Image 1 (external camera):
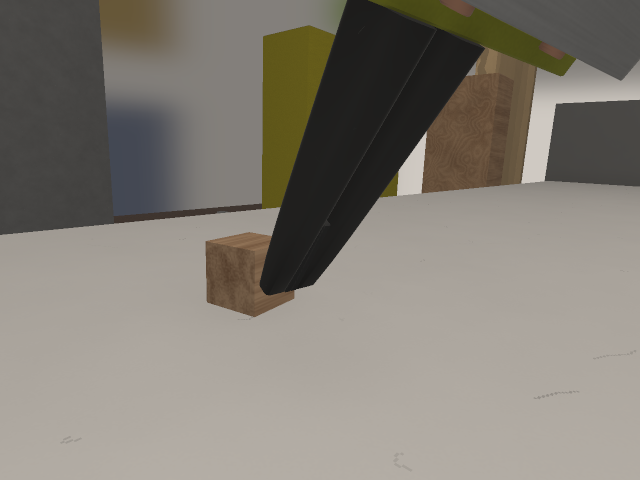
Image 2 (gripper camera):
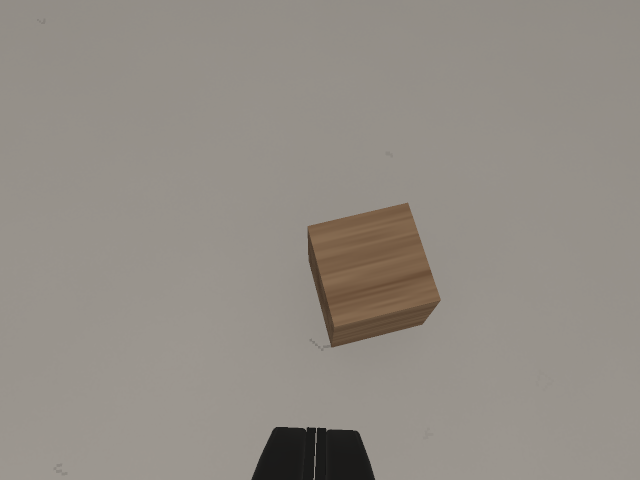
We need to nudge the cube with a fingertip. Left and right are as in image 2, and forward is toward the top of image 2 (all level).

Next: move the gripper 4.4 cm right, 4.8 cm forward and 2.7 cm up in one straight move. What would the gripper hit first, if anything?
Nothing
